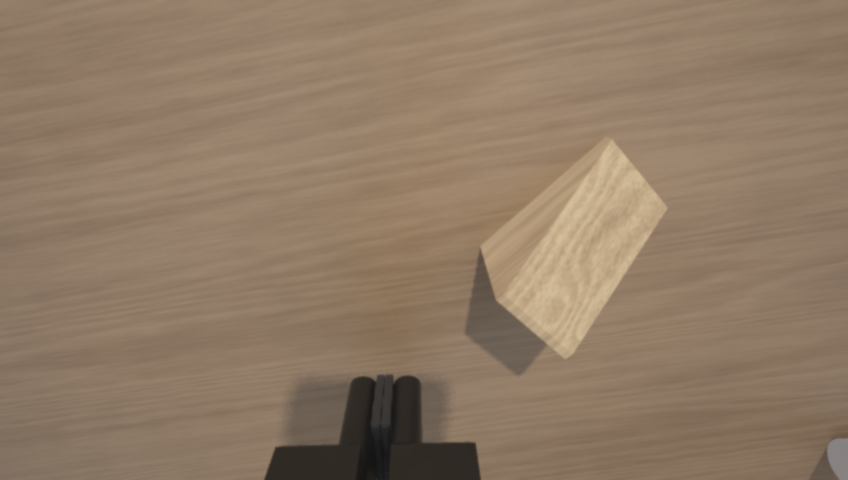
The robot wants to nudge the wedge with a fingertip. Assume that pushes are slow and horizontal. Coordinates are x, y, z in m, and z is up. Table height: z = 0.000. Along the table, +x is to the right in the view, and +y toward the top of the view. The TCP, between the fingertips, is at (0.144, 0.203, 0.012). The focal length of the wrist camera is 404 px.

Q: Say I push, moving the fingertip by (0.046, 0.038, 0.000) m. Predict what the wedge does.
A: It slides, and turns counterclockwise by about 30° (seen from above).

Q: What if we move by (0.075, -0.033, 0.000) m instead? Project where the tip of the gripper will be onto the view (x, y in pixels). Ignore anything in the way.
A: (634, 475)

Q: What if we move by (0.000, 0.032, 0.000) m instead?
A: (381, 307)

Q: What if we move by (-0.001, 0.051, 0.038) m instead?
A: (343, 365)

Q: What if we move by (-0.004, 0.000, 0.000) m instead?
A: (374, 404)
